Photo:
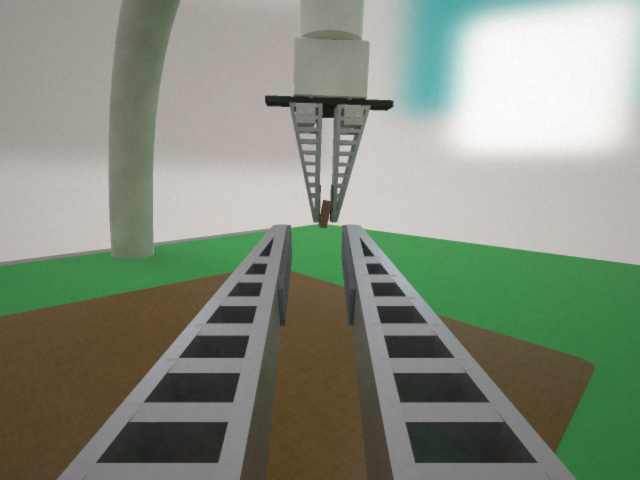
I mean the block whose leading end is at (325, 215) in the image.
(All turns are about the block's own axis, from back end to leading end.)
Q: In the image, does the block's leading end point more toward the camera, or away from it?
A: Toward

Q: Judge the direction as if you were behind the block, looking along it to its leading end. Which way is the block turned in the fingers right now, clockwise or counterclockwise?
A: Counterclockwise

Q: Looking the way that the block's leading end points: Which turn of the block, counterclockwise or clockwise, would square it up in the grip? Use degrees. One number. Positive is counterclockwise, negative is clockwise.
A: -10

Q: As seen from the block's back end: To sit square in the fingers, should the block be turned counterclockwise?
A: No

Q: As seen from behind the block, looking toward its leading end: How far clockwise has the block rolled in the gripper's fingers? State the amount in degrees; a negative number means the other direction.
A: -10
